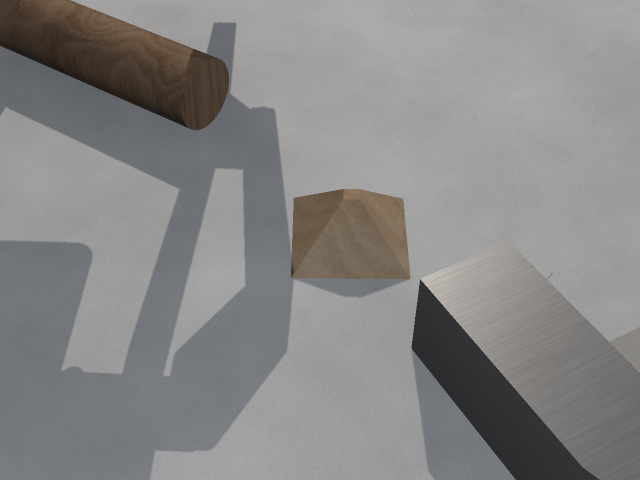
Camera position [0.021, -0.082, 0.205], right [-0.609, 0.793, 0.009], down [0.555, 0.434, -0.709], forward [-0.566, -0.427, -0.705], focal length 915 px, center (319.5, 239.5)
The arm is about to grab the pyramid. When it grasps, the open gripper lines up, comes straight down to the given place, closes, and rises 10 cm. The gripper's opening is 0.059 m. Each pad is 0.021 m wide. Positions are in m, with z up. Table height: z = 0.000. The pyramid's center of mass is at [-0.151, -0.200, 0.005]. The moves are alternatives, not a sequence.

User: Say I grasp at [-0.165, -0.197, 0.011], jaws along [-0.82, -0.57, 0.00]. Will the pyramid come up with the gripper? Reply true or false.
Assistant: false

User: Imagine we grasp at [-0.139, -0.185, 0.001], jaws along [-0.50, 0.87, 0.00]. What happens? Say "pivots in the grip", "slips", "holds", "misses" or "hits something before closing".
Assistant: hits something before closing

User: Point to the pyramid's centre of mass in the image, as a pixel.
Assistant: [350, 224]
